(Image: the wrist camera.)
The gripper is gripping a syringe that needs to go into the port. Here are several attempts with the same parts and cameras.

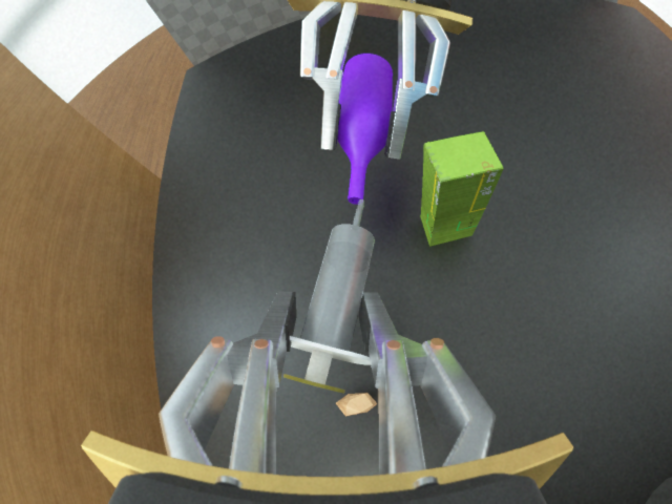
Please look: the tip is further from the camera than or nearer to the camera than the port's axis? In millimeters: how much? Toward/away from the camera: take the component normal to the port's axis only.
nearer, 7.9 mm

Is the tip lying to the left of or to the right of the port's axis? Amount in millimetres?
right, 3.7 mm

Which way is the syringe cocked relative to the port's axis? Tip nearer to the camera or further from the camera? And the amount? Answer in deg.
further, 10°
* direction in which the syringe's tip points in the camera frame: [0.24, -0.86, 0.44]
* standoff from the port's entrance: 3.9 mm

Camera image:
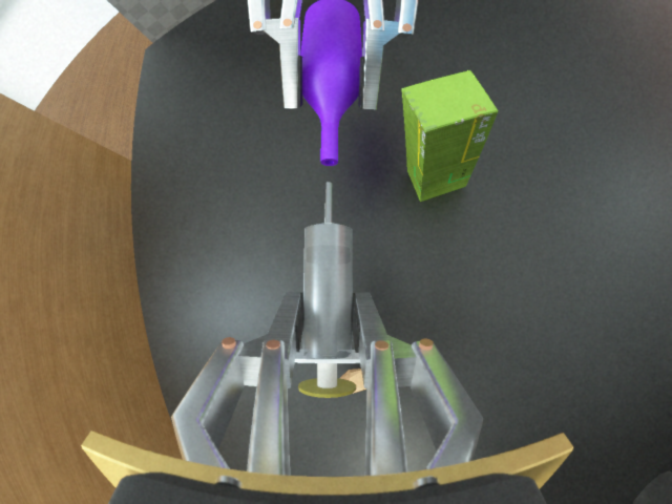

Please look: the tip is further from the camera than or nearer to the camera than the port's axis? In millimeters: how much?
0.0 mm

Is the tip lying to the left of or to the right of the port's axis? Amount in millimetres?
0.0 mm

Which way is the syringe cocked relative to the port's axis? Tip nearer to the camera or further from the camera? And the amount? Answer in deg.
0°
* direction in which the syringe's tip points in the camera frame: [0.01, -0.99, 0.15]
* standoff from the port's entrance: 11.4 mm

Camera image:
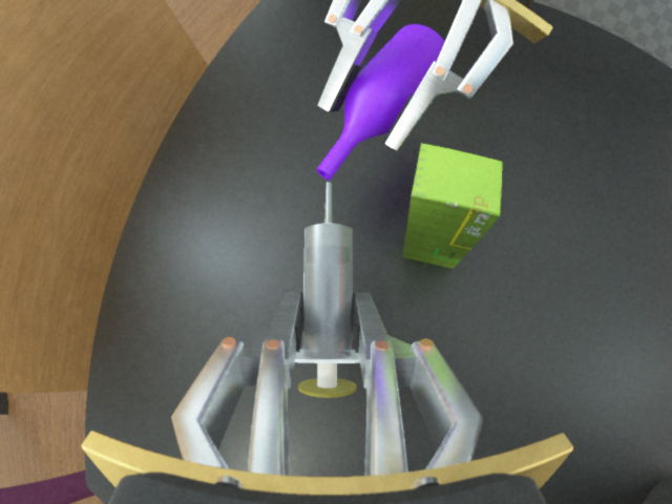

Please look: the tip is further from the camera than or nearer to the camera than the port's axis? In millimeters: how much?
nearer, 3.1 mm

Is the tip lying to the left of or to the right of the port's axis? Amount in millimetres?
right, 4.7 mm
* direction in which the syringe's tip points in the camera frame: [0.01, -0.99, 0.15]
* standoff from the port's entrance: 3.2 mm

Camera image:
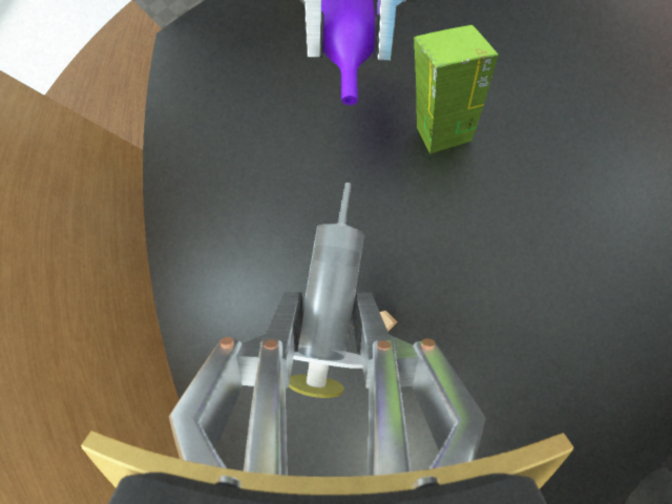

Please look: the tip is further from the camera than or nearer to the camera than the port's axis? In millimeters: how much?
nearer, 0.1 mm

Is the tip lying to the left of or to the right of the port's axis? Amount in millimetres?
left, 1.3 mm

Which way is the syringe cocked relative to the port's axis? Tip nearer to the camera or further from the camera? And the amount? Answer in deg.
nearer, 2°
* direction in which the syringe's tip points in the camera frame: [0.16, -0.98, 0.12]
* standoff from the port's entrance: 50.3 mm

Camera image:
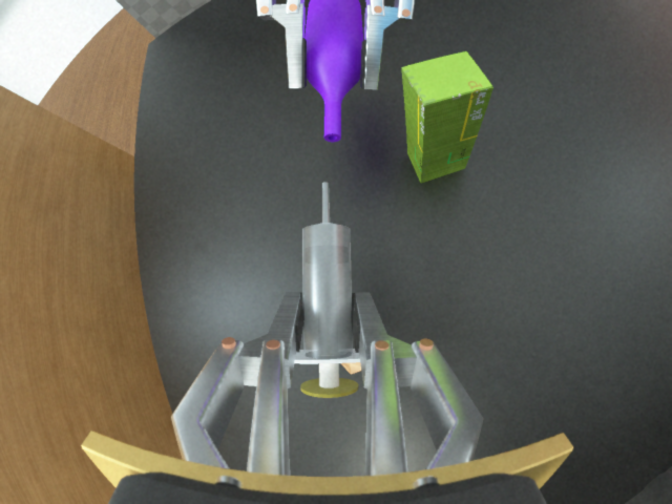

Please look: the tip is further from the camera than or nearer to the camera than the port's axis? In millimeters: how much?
nearer, 0.3 mm

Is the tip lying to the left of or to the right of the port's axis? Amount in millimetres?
left, 3.1 mm

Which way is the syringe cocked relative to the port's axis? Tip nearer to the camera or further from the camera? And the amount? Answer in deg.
0°
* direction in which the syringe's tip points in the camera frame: [-0.02, -0.99, 0.15]
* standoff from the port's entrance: 25.8 mm

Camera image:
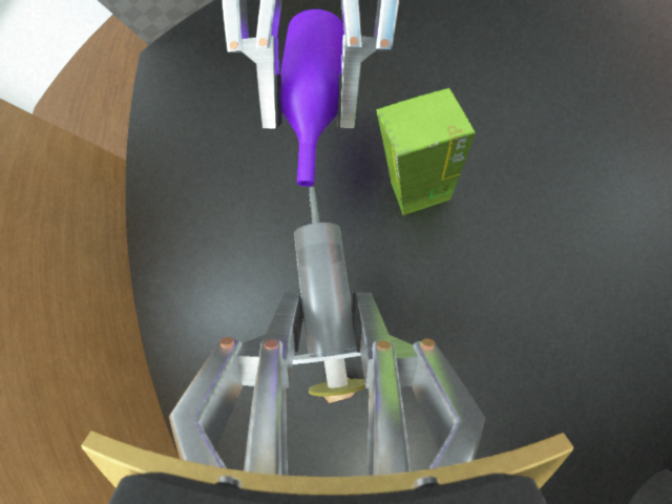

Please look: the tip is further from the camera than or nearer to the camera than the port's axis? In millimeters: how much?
further, 0.3 mm

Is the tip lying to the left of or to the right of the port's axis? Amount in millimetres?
right, 3.1 mm

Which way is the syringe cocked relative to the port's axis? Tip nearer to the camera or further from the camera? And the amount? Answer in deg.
further, 7°
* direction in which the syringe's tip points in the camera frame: [-0.14, -0.96, 0.25]
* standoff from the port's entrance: 2.2 mm

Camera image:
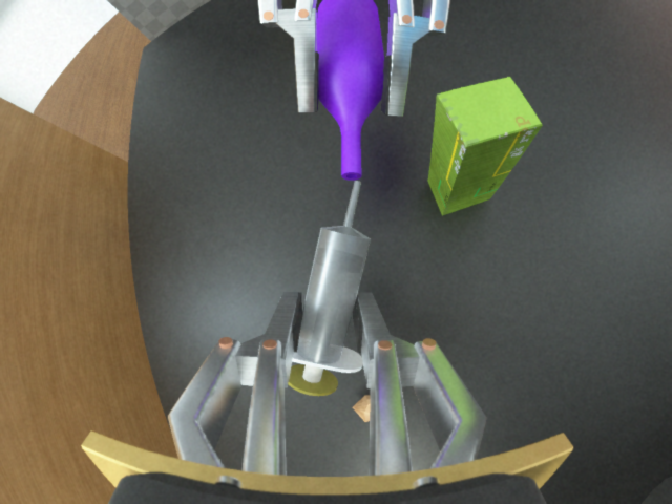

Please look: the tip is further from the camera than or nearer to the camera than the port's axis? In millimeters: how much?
further, 0.3 mm

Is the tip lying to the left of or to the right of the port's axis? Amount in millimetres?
right, 2.7 mm

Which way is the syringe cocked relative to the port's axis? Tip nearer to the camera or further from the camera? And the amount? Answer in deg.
nearer, 14°
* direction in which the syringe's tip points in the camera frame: [0.22, -0.97, -0.11]
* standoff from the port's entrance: 2.2 mm

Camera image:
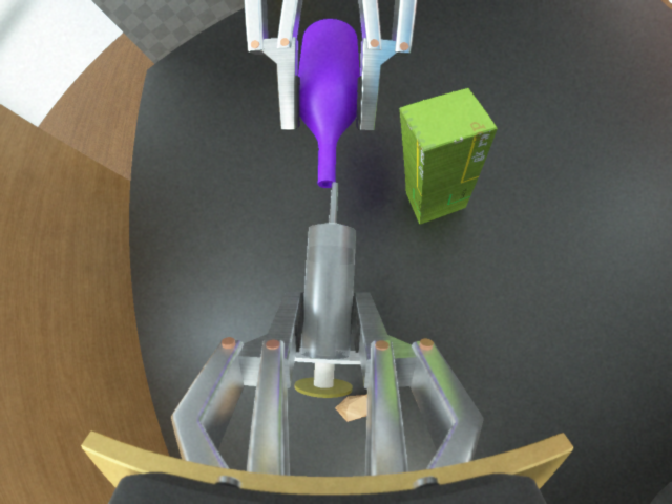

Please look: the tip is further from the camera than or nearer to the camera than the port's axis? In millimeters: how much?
nearer, 1.6 mm

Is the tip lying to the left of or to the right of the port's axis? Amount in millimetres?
right, 4.1 mm

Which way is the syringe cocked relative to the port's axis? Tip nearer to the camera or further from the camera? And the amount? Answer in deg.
nearer, 5°
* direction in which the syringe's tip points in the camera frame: [0.06, -0.99, 0.15]
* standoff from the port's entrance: 0.3 mm
